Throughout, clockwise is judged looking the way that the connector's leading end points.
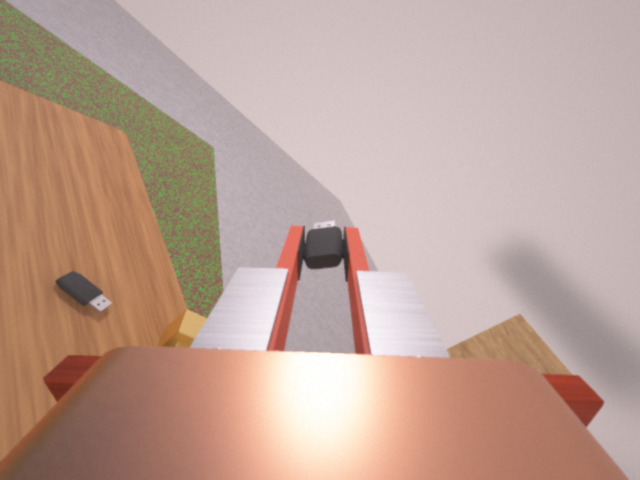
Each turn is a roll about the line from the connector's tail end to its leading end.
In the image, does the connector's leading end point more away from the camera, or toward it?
away
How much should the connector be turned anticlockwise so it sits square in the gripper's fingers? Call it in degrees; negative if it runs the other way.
-9.5
